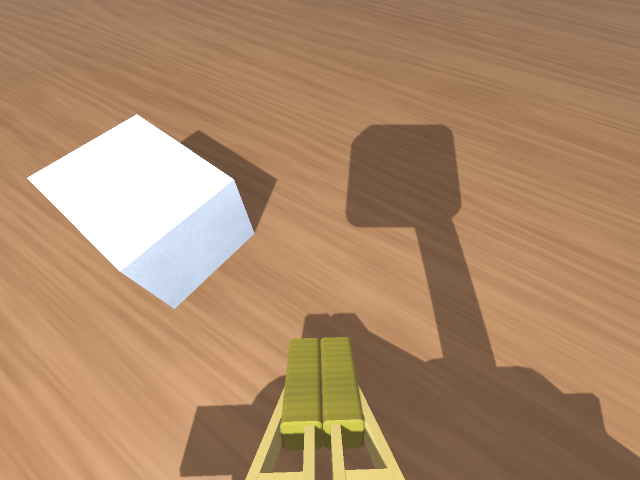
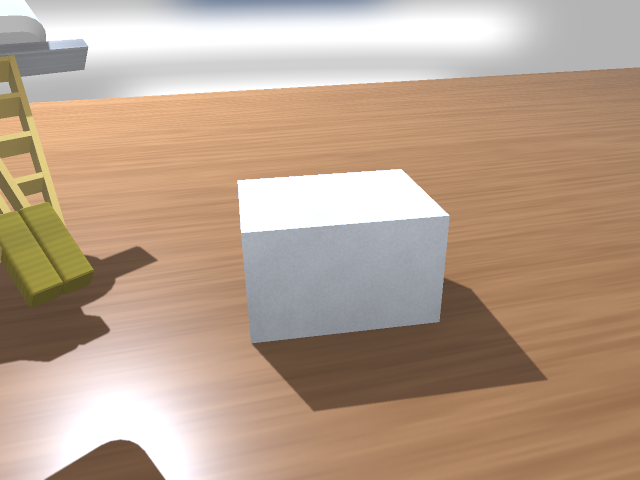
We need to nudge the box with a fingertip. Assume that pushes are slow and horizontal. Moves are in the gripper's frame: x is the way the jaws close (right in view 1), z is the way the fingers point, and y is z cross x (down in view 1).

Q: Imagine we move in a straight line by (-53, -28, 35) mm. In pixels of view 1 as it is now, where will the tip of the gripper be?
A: (195, 243)

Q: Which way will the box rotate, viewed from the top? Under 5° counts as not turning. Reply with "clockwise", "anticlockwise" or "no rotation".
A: no rotation

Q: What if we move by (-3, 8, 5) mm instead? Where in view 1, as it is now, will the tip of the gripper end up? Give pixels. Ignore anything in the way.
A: (313, 355)

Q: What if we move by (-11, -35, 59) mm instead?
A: (295, 210)

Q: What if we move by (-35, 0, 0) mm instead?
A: (221, 351)
